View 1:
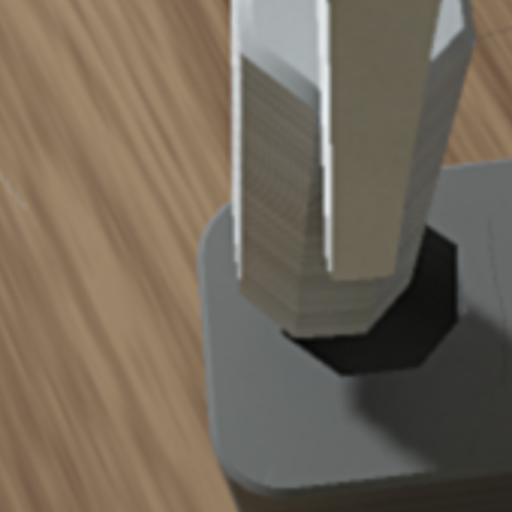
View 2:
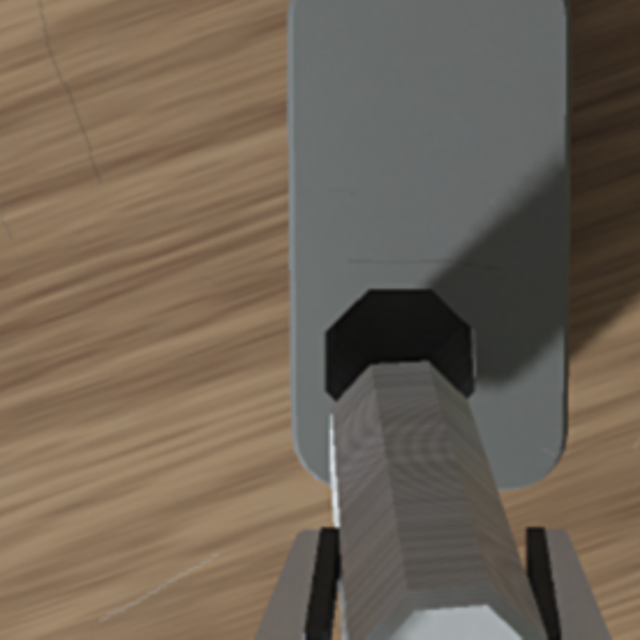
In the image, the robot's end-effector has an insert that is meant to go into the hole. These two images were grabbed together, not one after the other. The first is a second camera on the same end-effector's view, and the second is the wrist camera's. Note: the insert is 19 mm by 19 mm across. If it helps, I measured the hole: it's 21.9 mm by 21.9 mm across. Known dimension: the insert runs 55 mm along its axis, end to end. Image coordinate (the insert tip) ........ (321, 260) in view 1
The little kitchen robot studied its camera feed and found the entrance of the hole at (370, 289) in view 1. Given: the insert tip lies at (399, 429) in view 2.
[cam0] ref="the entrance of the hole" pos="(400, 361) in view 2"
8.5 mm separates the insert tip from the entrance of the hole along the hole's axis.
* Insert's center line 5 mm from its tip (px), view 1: (323, 242)
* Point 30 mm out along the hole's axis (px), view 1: (353, 149)
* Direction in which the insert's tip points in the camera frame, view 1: [-0.08, 0.28, 0.96]
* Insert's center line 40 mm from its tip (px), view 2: (433, 604)
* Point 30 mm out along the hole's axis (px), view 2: (393, 493)
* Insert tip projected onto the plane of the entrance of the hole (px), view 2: (400, 395)
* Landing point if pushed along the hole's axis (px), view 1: (327, 294)
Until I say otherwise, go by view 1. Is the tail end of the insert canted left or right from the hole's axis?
Right
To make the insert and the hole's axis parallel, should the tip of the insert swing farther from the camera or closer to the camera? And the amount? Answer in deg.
Closer, 7°
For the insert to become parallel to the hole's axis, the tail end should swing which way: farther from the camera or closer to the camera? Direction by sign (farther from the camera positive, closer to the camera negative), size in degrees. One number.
7
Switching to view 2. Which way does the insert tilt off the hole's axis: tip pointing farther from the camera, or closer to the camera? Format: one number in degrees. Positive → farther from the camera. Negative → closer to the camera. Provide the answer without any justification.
7
